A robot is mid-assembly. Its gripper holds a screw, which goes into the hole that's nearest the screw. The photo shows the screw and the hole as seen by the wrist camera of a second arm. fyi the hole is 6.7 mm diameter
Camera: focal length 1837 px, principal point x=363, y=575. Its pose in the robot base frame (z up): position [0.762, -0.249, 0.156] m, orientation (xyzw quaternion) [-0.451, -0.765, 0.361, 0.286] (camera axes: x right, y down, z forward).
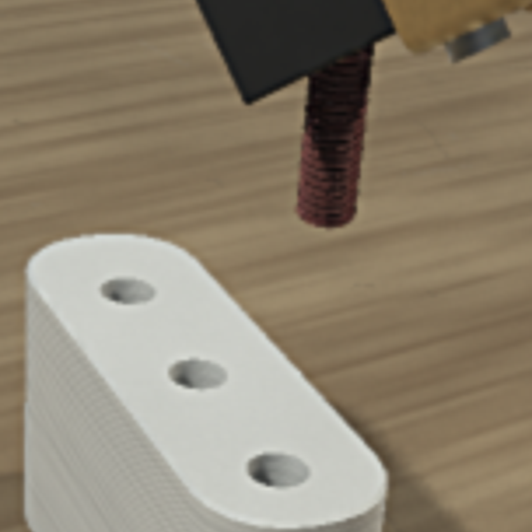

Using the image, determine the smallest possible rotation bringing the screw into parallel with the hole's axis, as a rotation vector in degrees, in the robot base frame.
[2, -5, 0]
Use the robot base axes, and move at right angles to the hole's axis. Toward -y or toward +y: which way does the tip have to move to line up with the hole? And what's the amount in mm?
-y, 0.5 mm
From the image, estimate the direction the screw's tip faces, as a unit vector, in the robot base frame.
[-0.09, -0.03, -1.00]
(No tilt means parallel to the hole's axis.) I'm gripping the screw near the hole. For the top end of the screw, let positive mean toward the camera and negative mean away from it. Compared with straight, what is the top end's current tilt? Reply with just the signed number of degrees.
5
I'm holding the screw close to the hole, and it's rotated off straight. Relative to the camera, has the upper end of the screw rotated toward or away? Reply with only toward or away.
toward
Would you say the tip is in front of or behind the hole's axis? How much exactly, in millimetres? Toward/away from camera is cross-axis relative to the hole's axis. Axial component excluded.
behind, 3.3 mm
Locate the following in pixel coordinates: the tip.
x=325, y=213
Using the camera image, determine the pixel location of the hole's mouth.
x=278, y=470
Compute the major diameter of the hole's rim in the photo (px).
64 px
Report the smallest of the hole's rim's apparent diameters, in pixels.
34 px
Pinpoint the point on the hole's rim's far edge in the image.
x=280, y=453
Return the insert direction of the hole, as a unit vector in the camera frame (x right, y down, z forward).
[-0.11, 0.81, 0.58]
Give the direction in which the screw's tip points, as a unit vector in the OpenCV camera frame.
[-0.10, 0.75, 0.65]
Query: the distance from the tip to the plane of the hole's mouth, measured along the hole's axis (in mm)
27.7 mm
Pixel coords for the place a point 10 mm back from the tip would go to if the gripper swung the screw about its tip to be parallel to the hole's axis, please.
x=336, y=115
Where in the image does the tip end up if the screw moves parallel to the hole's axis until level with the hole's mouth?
x=299, y=455
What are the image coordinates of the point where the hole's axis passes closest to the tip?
x=302, y=226
